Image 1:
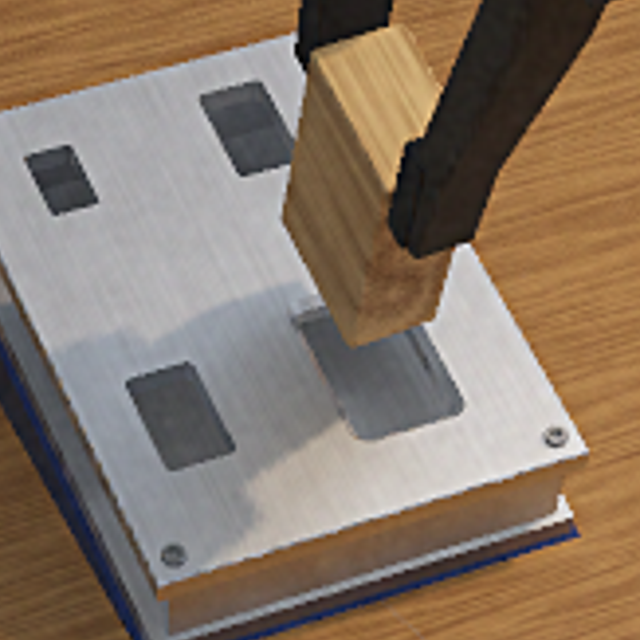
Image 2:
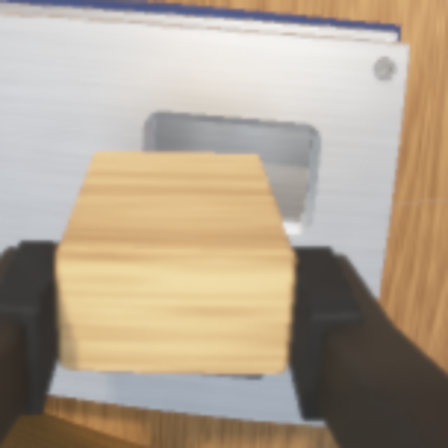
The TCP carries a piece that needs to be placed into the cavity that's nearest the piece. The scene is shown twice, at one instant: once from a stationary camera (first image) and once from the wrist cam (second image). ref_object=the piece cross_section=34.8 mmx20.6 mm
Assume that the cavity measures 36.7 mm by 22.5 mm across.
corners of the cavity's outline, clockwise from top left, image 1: (292, 308), (388, 280), (459, 407), (361, 437)
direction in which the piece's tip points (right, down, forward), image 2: [0.00, -0.15, 0.99]
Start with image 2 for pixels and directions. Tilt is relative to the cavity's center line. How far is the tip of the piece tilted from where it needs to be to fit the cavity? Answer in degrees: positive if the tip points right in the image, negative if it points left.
-7°
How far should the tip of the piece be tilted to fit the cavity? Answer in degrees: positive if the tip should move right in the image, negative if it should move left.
+7°
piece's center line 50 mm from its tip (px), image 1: (391, 119)
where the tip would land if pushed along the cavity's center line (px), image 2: (186, 175)
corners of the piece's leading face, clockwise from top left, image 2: (95, 152), (258, 156), (253, 244), (95, 241)
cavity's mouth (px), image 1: (375, 357)
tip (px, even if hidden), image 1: (357, 268)
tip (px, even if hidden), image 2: (175, 199)
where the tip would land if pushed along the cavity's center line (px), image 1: (350, 325)
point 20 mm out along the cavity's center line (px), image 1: (383, 295)
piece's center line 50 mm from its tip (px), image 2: (174, 302)
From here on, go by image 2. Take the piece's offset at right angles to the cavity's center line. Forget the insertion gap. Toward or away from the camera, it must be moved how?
Toward the camera
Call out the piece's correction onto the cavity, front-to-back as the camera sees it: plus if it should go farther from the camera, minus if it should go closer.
-3.7 mm
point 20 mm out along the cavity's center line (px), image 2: (222, 200)
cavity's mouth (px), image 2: (229, 174)
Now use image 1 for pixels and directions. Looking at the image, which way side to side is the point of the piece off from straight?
Left
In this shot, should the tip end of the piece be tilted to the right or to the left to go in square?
It should be tilted to the right.
